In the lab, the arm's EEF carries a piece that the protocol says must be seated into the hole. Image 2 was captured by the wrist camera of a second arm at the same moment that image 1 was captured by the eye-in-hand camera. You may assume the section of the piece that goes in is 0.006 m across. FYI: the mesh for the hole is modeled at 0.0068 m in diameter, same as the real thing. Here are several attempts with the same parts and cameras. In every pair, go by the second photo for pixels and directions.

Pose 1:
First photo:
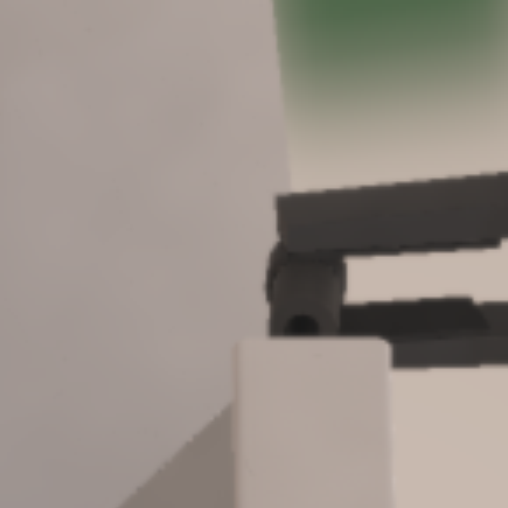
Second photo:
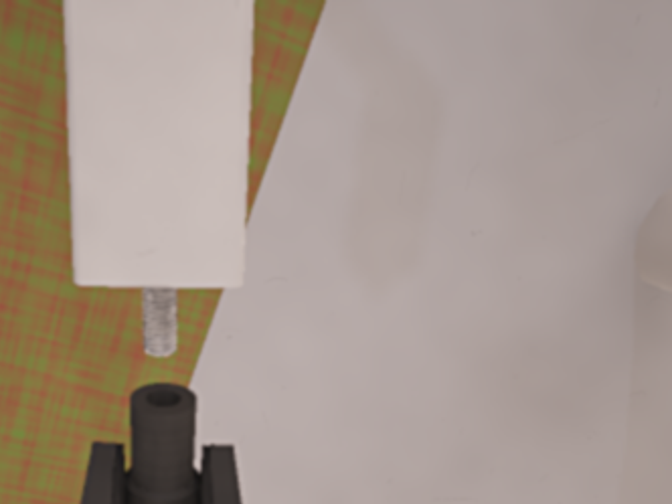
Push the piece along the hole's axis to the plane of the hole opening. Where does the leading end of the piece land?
x=159, y=402

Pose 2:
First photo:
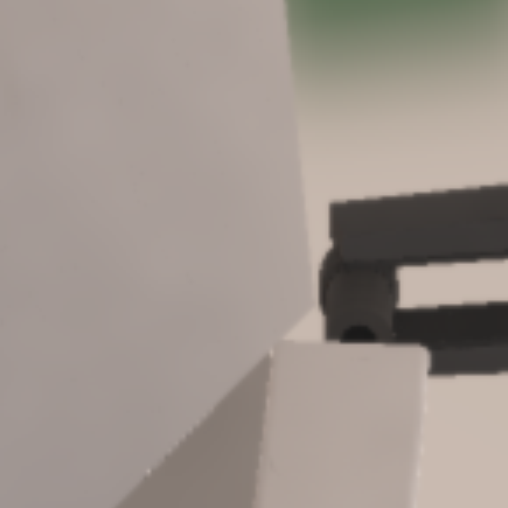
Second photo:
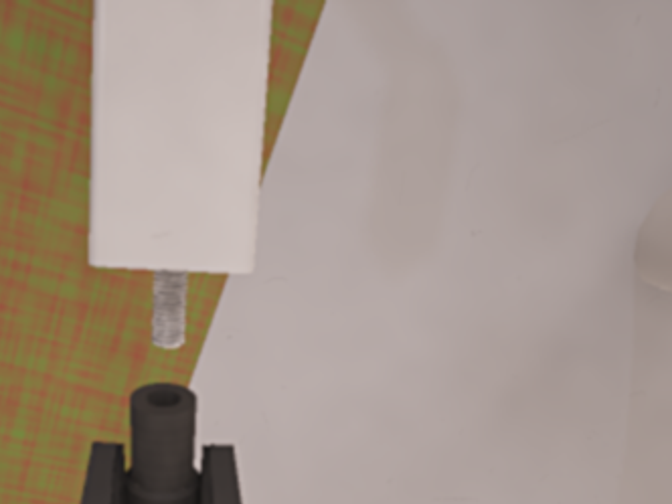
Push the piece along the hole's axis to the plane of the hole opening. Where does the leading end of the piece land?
x=167, y=395

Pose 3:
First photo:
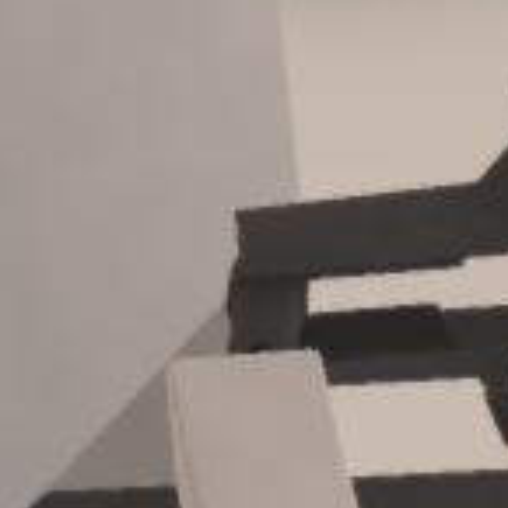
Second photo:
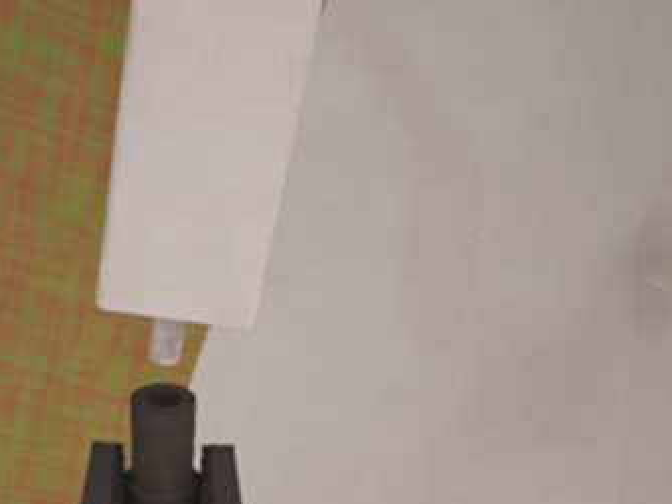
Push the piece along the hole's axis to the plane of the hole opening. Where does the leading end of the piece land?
x=163, y=388

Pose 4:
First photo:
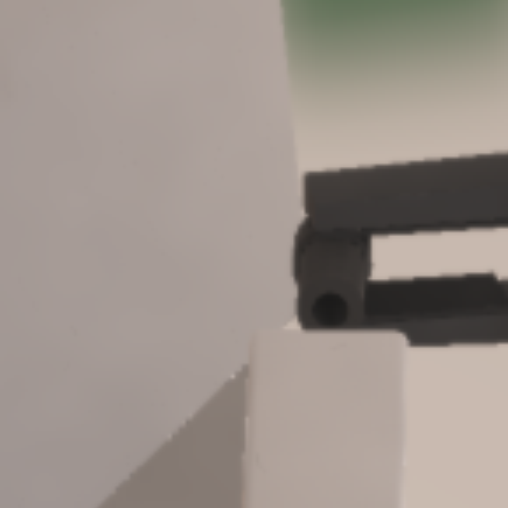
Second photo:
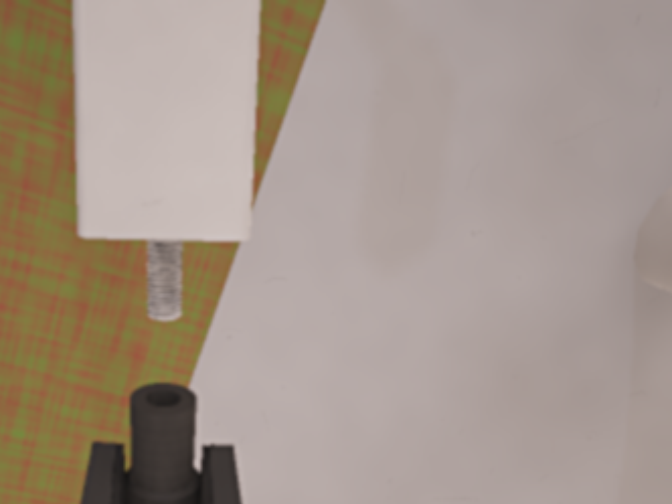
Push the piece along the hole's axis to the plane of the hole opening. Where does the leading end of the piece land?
x=163, y=398

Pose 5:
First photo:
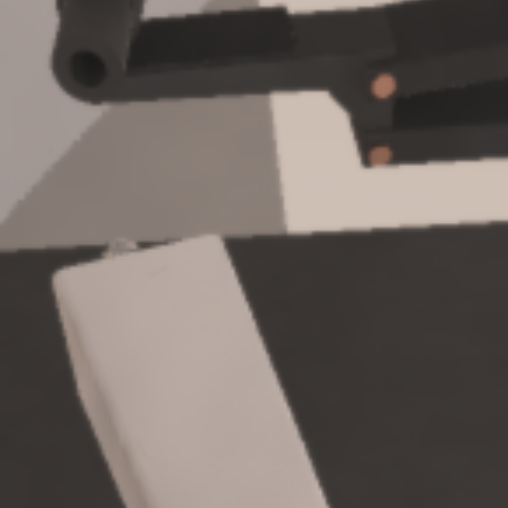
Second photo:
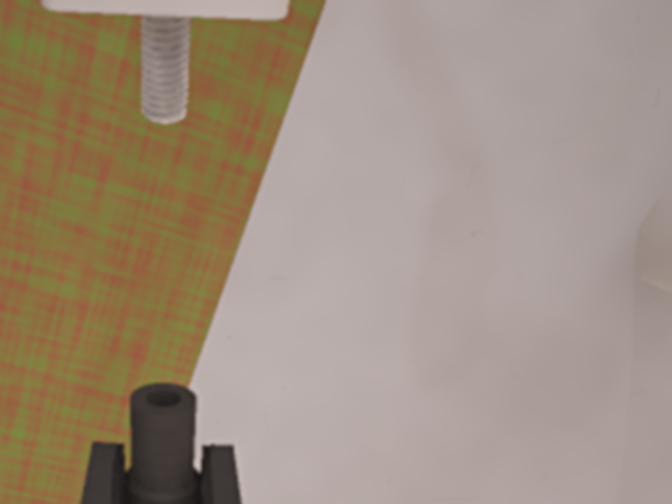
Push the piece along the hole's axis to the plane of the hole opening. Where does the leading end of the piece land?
x=161, y=429

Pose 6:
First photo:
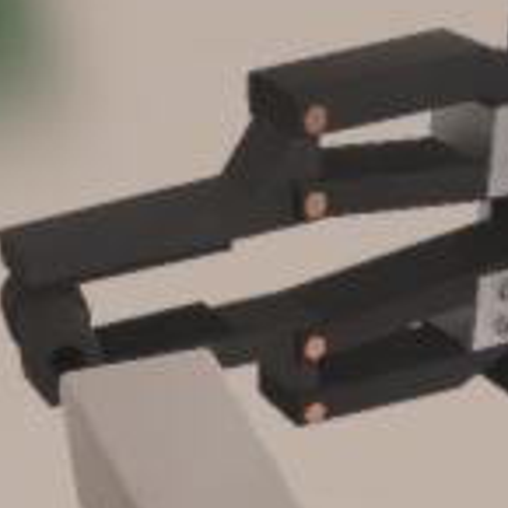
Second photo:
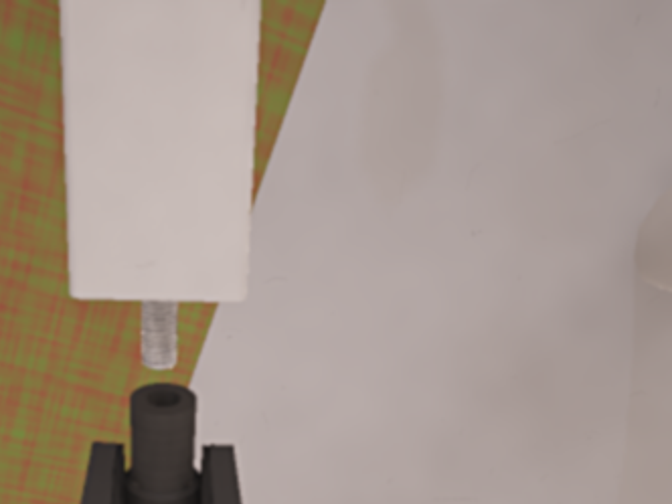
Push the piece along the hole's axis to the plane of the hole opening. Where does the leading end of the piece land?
x=158, y=416
